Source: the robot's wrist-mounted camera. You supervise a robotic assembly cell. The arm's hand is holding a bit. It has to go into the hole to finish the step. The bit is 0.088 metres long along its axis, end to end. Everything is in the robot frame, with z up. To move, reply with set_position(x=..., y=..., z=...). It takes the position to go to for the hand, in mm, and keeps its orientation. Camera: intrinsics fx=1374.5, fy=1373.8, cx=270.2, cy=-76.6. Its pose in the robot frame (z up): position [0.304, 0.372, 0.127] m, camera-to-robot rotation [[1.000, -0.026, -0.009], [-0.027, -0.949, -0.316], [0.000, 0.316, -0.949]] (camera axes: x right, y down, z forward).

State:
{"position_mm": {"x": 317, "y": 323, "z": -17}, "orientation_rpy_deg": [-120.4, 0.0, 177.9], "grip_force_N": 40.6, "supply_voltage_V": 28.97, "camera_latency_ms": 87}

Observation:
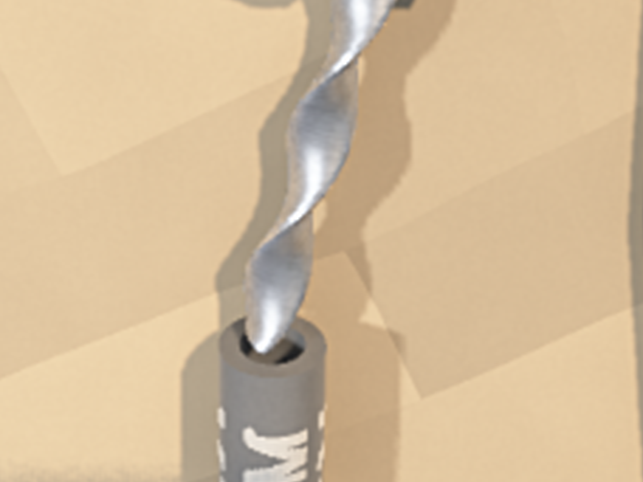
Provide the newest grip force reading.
40.6 N

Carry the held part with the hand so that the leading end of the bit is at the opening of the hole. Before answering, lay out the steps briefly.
Now at {"x": 317, "y": 323, "z": -17}
Move by {"x": 1, "y": -2, "z": 0}
x: 317 + 1 = 318
y: 323 - 2 = 321
z: -17 + 0 = -17
=> set_position(x=318, y=321, z=-17)

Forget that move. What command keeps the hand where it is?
set_position(x=317, y=323, z=-17)
